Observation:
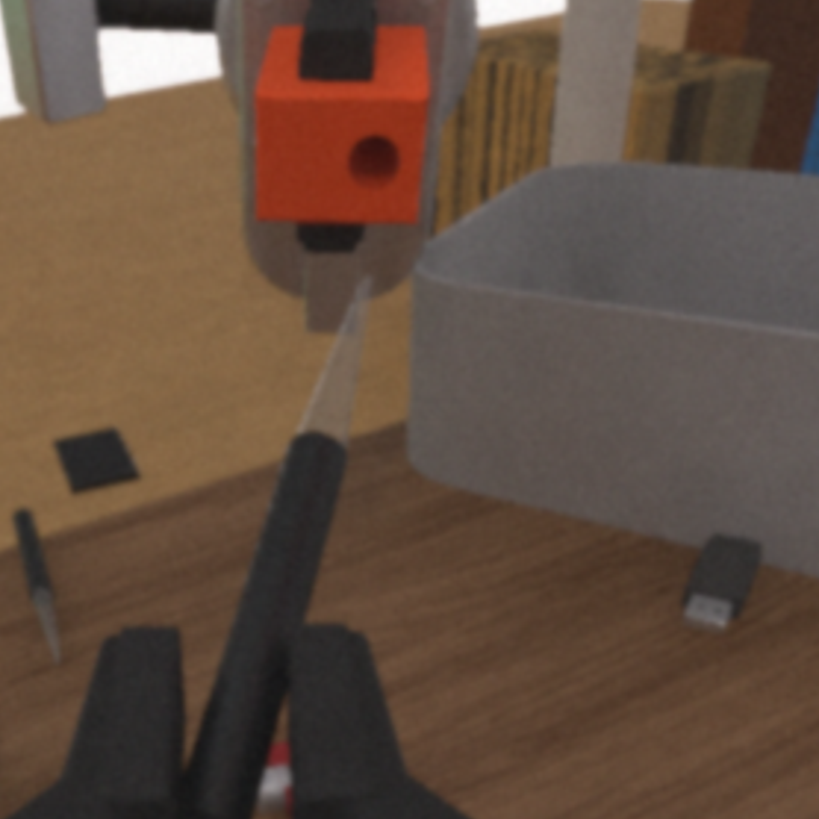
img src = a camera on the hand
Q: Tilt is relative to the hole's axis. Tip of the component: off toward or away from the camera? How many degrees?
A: Toward, 9°
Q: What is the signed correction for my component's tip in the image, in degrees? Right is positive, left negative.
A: -9°
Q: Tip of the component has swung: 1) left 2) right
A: 2
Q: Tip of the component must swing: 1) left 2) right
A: 1
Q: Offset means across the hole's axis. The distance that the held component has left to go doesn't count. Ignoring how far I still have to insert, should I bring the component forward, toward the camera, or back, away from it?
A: I should bring it back.
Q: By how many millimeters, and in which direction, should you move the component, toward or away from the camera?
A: 6.1 mm away from the camera
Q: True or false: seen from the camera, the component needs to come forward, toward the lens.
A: False
